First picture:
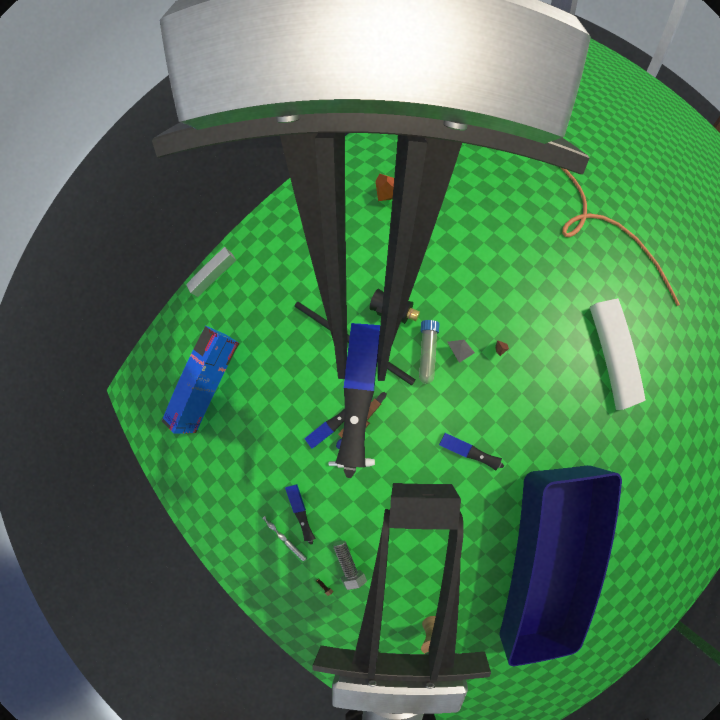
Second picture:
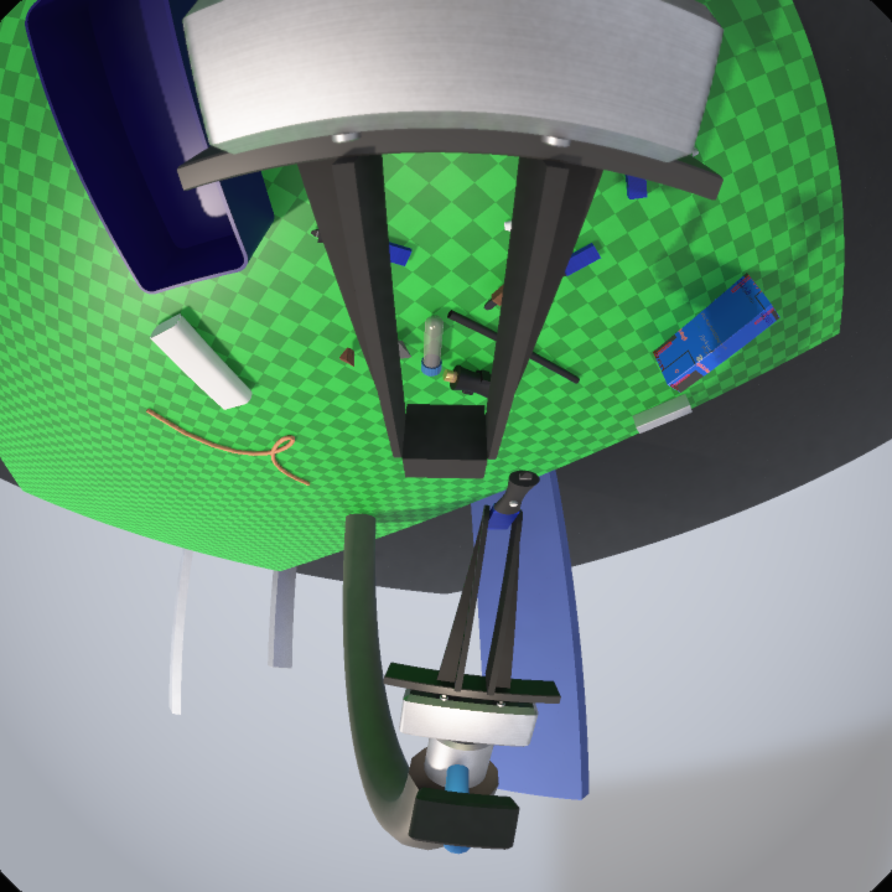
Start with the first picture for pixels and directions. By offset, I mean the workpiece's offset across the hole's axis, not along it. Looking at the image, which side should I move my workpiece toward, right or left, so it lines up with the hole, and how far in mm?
Right, 39 mm
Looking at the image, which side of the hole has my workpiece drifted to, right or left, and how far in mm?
Left, 39 mm
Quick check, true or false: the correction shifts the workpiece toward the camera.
True
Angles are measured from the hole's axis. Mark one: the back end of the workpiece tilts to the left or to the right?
right
